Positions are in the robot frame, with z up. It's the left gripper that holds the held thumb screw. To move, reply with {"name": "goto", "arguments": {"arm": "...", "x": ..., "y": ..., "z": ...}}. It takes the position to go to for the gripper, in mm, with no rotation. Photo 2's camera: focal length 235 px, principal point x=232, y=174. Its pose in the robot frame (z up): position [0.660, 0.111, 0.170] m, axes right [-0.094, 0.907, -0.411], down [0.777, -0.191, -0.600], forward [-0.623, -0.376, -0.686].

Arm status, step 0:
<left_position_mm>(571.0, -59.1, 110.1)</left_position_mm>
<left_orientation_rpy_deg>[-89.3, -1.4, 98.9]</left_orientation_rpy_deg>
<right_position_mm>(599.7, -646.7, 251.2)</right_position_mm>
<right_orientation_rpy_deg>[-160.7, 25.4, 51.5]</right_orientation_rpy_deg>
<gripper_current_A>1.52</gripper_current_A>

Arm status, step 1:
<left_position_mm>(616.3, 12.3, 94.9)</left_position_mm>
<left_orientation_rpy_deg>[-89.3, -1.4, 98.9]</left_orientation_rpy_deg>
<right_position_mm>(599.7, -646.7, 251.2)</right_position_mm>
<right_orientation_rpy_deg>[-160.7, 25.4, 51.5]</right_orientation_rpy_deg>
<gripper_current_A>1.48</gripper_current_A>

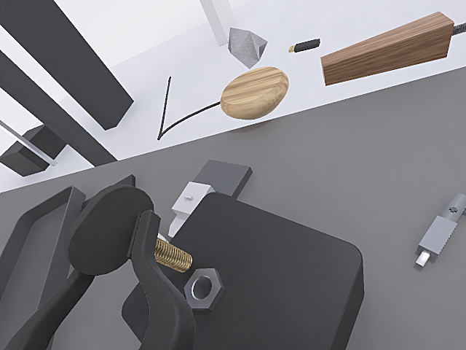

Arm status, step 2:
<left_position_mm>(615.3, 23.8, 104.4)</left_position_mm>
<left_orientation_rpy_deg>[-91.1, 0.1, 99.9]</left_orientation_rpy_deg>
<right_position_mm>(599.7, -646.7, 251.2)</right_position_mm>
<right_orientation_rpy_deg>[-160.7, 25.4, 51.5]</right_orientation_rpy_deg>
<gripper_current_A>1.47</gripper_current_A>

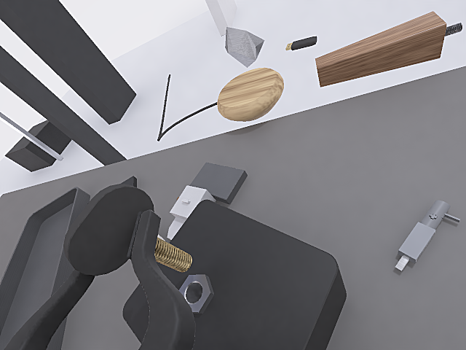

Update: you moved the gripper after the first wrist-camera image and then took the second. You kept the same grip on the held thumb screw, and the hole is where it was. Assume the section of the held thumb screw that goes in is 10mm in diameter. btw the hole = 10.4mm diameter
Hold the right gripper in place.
{"name": "goto", "arguments": {"arm": "right", "x": 599.7, "y": -646.7, "z": 251.2}}
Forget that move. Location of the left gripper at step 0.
(571.0, -59.1, 110.1)
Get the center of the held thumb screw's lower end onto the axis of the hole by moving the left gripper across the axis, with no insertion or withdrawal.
{"name": "goto", "arguments": {"arm": "left", "x": 627.2, "y": 25.1, "z": 104.4}}
